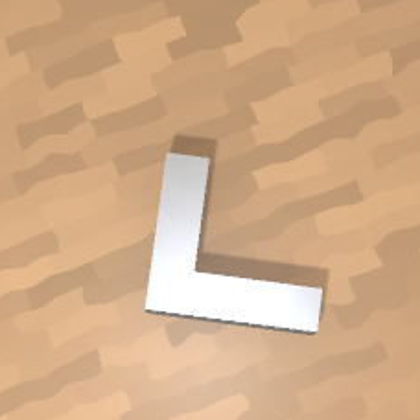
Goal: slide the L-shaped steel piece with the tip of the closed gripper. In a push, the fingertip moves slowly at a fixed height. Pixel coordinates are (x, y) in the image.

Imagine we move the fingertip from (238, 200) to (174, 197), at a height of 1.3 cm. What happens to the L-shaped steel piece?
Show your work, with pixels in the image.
In the image, it goes mostly left.
The center of mass is at (211, 266).
The push's line passes above the center of mass.
Pushing left, above the center of mass, turns it counterclockwise.
Answer: It slides, and turns counterclockwise by about 25° (seen from above).
